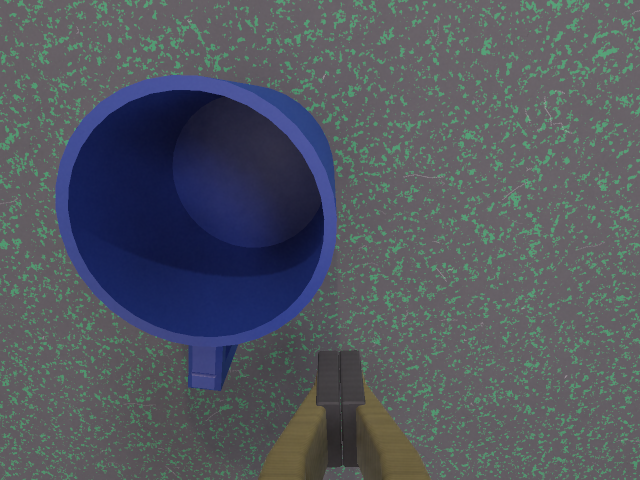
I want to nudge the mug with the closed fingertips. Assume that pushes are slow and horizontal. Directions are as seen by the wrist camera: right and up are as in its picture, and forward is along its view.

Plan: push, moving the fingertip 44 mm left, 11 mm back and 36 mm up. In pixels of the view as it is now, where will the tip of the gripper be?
(209, 282)

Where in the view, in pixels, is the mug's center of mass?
(233, 204)

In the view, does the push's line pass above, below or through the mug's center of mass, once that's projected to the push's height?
Below it

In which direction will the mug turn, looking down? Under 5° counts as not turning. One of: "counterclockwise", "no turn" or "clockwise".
clockwise
